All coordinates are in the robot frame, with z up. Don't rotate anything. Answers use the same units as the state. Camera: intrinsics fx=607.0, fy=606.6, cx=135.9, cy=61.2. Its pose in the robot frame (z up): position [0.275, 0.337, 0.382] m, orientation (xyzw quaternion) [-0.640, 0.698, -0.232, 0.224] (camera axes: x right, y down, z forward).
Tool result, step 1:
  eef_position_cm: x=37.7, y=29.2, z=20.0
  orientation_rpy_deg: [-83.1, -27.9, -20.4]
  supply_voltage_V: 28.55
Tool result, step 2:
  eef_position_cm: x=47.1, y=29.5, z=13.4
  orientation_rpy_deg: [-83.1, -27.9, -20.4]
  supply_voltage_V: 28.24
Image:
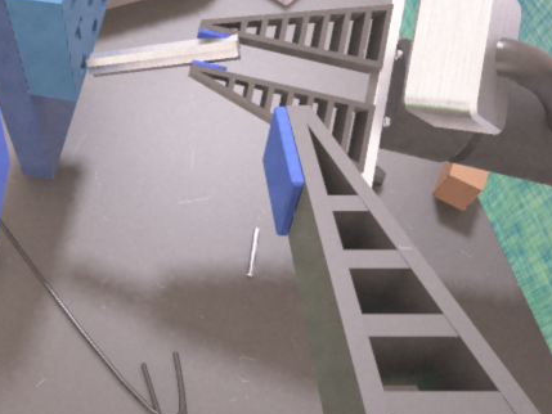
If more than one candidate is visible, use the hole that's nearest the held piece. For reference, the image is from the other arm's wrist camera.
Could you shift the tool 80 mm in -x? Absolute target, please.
x=39.1, y=29.5, z=13.4
